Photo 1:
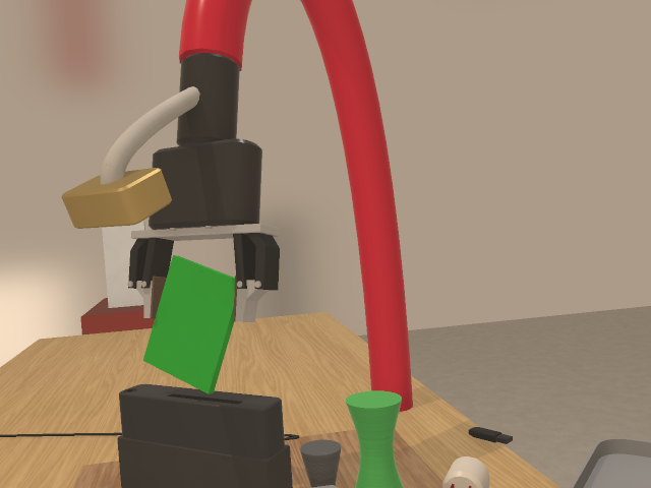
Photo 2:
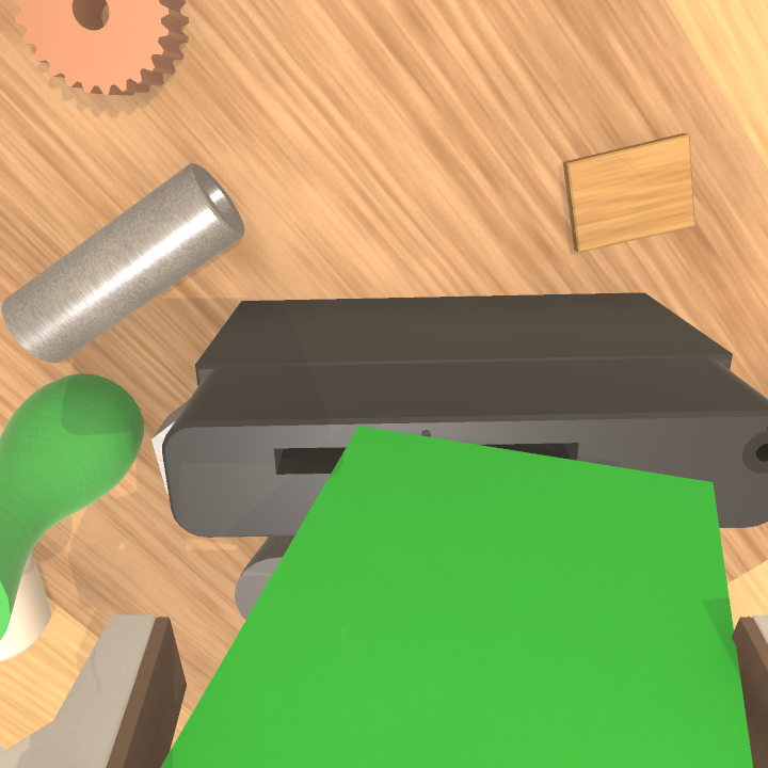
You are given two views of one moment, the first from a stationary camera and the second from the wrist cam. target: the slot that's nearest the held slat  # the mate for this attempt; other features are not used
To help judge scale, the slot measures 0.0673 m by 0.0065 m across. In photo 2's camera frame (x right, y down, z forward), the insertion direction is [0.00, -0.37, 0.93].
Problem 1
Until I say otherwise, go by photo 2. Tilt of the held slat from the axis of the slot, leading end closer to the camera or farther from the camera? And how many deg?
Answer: 6 degrees closer
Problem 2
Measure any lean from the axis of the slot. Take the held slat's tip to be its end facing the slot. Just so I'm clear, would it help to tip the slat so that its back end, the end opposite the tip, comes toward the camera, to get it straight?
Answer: Yes
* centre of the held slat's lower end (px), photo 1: [177, 376]
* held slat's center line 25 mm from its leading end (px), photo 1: [186, 344]
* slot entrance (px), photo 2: [426, 458]
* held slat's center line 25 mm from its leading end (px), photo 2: [502, 555]
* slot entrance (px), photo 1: [204, 398]
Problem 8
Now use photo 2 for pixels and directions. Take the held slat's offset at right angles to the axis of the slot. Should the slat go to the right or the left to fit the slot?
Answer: It should go to the left.
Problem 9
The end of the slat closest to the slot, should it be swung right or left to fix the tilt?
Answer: It should be swung left.
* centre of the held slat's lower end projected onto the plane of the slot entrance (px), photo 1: [179, 399]
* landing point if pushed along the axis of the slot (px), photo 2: [507, 425]
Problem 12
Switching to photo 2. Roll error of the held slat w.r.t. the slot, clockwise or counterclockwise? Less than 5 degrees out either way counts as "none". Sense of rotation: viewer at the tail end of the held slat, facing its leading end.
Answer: none
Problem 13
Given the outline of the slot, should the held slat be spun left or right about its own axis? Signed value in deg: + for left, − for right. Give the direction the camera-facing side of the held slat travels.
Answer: 1
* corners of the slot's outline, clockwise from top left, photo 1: [166, 396], [172, 393], [243, 401], [238, 404]
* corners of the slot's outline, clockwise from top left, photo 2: [273, 448], [578, 442], [576, 468], [276, 474]
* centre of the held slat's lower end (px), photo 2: [522, 464]
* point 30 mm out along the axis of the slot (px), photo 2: [435, 536]
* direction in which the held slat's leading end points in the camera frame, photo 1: [-0.28, 0.96, 0.05]
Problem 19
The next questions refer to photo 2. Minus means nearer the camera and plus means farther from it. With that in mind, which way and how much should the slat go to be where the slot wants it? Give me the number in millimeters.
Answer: +3.2 mm
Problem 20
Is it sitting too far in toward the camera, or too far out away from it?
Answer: Too far in toward the camera
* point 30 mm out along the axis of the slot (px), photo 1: [201, 359]
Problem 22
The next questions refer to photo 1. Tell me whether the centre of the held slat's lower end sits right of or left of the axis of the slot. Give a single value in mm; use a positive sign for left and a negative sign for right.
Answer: 18.5
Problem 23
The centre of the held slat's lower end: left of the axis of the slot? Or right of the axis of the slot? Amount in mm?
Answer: 18.5 mm left
